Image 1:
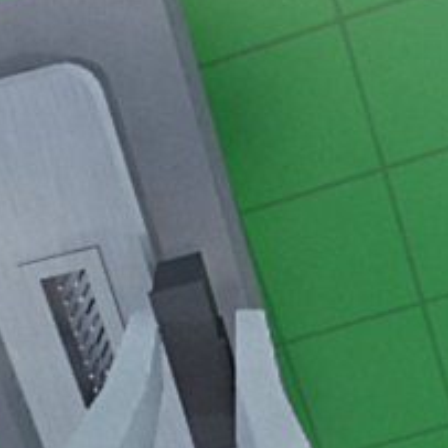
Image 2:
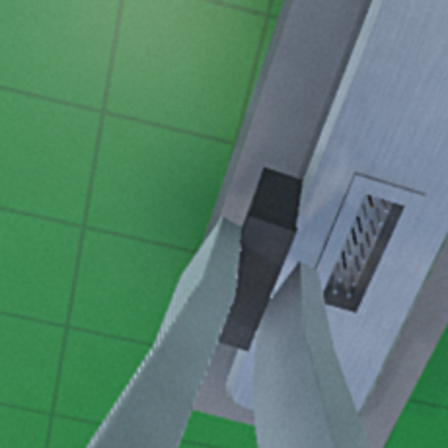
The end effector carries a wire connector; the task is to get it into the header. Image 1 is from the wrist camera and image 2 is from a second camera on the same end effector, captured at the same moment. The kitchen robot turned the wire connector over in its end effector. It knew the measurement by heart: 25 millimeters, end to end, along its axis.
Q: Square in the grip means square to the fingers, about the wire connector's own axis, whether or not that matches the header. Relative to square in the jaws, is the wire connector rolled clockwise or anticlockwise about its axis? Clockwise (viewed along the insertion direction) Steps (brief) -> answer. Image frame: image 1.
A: Across its leading end, its midline runs from [177, 332] to [220, 320]
Square in the fingers, that would run from [176, 327] to [221, 326]
So it's rolled about 15° anticlockwise
Final answer: anticlockwise
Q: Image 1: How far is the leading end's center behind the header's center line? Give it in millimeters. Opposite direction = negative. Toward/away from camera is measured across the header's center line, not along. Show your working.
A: Image 1: leading end at [199, 326], header at [85, 341]
Image 2: leading end at [262, 228], header at [360, 255]
Let g be the gap along the axis, d the offset away from image 1's camera, and s the offset to the right in image 1
s ≈ 26.1 mm
In image 1 it looks -12.7 mm out along the axis: 0.5 g + 0.86 d - 0.12 s = -12.7
In image 2 it looks -11.5 mm out along the axis: 0.55 g - 0.42 d - 0.72 s = -11.5
Solving: g = 3.3 mm, d = -13.0 mm
Final answer: -13.0
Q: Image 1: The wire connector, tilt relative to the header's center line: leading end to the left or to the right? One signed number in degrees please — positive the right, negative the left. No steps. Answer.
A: -1
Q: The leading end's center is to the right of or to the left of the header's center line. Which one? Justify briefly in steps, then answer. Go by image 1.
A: Leading end at [199, 326], header at [85, 341]
Gap along the axis ≈ 3.4 mm
Pushed straight in, it lands at [199, 320]
Its miss has a component of 105.4 px to the right
Scale that way ≈ 4.04 px/mm
Offset = 105.4 / 4.04 = 26.1 mm
Final answer: right
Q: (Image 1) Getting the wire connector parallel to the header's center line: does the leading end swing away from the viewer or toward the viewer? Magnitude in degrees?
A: 6 deg toward
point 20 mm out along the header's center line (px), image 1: [67, 384]
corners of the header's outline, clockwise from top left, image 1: [39, 279], [84, 268], [129, 400], [85, 409]
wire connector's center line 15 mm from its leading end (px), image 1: [199, 351]
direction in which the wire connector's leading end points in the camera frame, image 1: [-0.04, -0.18, 0.98]
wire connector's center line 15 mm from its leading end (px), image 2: [254, 261]
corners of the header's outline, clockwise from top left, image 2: [365, 193], [405, 205], [356, 313], [318, 302]
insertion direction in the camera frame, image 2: [0.02, -0.37, 0.93]
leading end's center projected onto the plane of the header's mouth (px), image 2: [263, 221]
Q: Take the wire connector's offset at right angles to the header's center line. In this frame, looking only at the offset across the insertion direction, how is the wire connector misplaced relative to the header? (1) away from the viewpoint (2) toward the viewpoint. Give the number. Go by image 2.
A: 2
